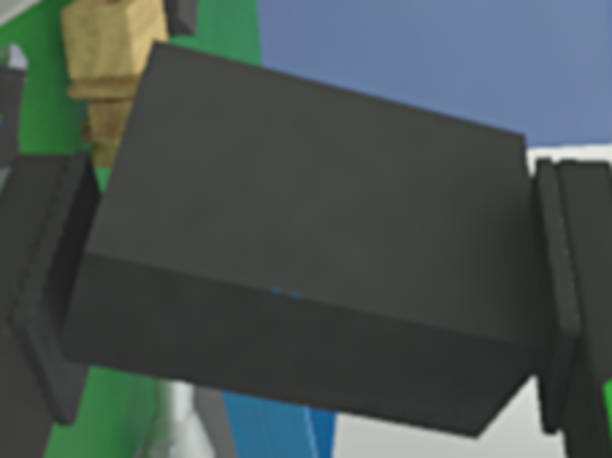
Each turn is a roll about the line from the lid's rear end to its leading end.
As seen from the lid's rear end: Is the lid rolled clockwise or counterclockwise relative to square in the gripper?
clockwise
